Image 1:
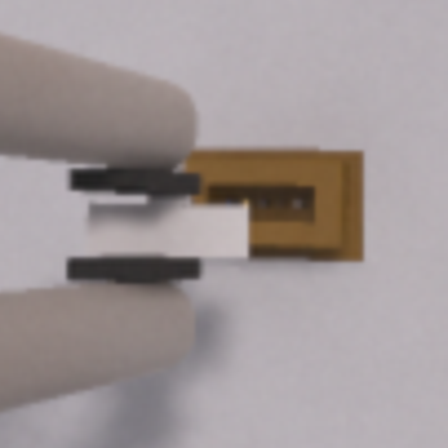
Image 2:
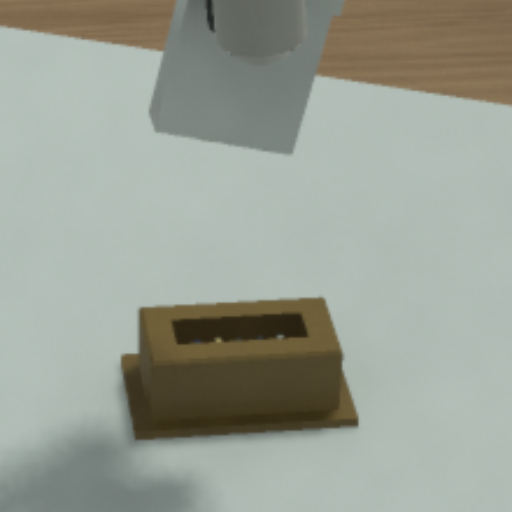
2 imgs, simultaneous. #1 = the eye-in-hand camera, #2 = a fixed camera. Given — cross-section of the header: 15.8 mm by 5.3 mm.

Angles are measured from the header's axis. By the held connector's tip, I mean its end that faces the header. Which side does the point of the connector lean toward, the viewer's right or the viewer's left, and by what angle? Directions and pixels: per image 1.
The viewer's left, 14°

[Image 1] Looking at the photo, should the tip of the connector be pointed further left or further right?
It should be pointed further right.

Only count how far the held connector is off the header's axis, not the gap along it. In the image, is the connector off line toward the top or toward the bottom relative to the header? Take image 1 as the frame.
Toward the bottom

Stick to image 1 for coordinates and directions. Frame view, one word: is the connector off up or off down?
down

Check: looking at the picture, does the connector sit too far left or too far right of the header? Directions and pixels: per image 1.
Too far left

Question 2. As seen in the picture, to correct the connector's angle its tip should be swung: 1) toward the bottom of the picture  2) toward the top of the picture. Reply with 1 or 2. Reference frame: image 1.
2

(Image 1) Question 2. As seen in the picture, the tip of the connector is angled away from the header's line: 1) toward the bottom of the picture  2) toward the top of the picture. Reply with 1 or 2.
1

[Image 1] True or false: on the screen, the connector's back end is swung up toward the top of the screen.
True
